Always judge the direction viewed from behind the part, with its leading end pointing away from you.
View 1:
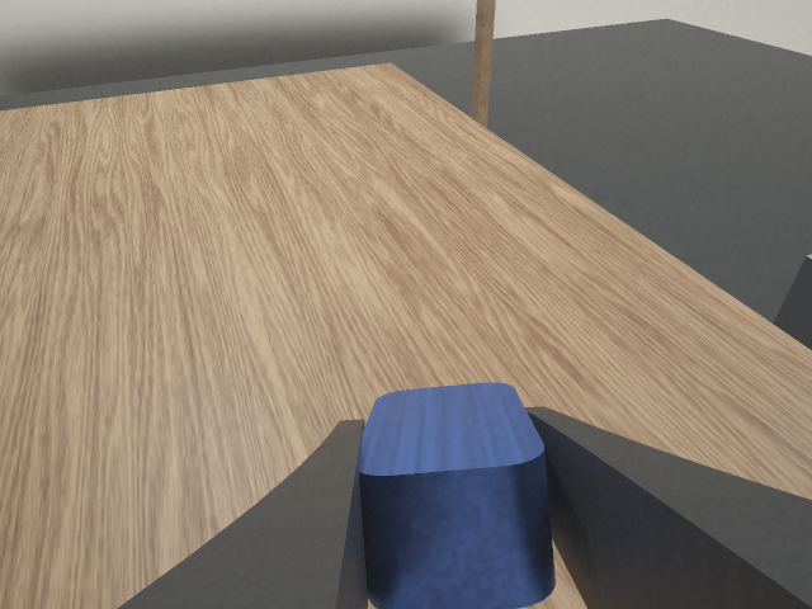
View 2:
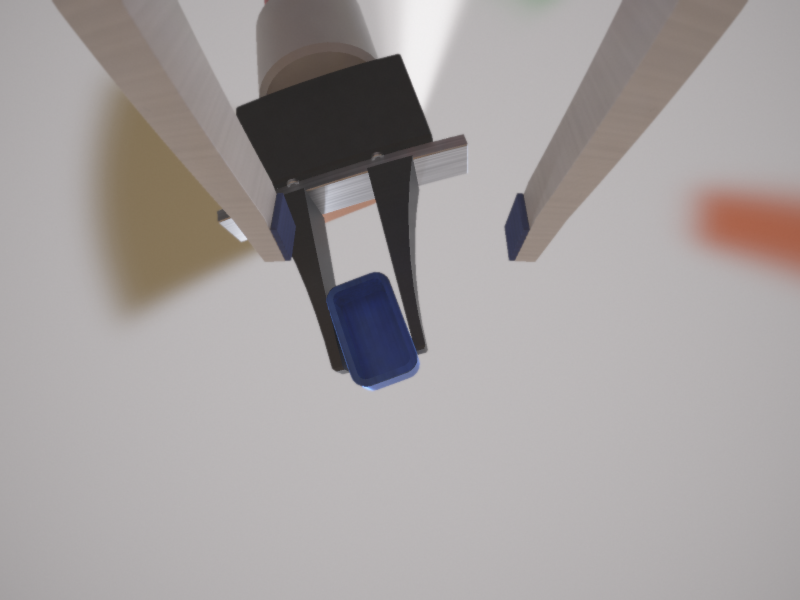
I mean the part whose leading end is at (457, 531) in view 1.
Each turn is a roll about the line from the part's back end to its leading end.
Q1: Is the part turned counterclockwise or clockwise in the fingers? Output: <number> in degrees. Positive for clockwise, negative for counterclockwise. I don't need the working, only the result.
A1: 6.3

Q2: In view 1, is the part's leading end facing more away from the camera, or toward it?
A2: away

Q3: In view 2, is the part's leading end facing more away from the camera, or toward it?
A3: toward
